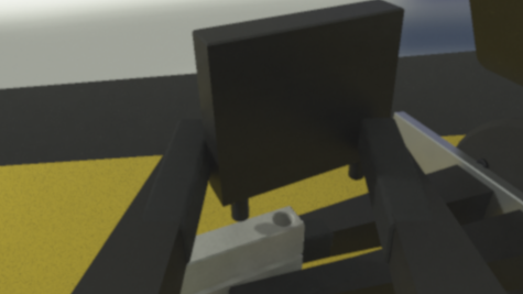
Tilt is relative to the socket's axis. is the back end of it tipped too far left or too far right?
left

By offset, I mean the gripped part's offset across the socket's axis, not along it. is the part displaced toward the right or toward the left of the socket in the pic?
toward the right

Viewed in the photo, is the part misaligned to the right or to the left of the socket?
Right

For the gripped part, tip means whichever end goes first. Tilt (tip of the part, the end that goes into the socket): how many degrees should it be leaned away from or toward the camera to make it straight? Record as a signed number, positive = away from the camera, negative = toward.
-2°

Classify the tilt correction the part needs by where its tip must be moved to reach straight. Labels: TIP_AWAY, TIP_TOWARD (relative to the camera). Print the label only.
TIP_TOWARD

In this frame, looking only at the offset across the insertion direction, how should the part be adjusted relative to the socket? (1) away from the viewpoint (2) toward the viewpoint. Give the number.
2

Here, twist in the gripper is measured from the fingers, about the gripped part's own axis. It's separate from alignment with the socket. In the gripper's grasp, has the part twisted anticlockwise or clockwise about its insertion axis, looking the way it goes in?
Anticlockwise
